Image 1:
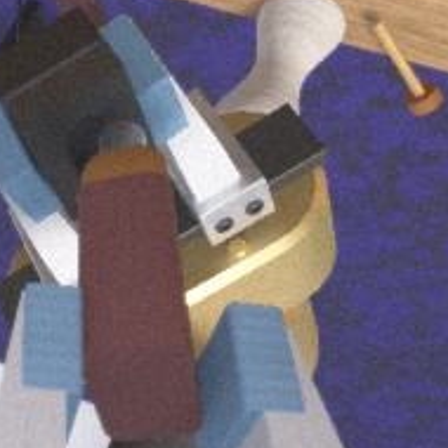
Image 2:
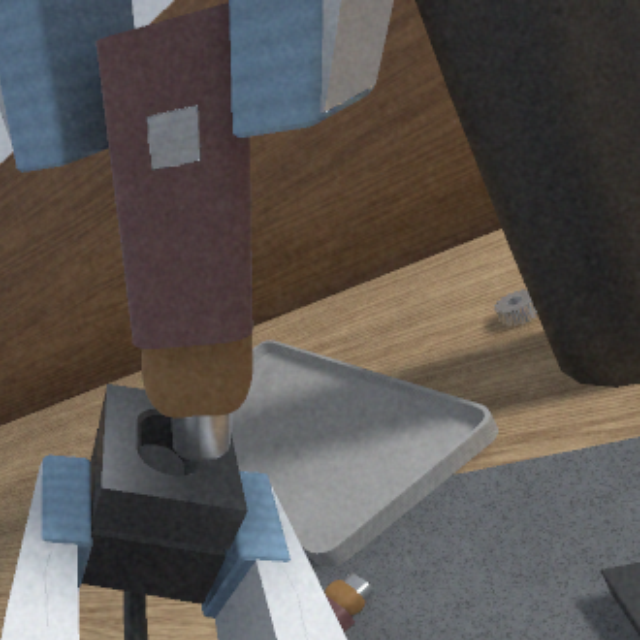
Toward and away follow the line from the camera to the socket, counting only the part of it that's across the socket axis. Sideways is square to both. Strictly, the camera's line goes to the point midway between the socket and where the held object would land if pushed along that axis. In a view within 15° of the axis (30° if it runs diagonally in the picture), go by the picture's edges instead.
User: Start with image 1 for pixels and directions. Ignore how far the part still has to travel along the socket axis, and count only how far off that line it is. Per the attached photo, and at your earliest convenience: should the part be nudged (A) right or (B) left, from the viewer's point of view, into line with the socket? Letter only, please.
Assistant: B
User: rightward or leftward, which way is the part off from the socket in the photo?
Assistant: rightward
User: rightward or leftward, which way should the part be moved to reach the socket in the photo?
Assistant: leftward
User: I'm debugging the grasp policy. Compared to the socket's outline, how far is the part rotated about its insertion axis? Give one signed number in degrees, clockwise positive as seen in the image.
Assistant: 9°
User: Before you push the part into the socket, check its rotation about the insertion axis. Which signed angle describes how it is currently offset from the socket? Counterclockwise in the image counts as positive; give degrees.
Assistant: -9°
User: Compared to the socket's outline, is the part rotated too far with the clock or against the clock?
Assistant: with
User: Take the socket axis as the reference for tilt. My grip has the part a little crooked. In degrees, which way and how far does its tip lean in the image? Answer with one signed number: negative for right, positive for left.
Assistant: -18°
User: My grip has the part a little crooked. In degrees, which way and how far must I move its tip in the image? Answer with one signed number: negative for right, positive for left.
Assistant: 18°
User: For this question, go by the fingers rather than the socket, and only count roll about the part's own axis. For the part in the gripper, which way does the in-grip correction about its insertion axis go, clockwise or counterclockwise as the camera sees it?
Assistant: clockwise
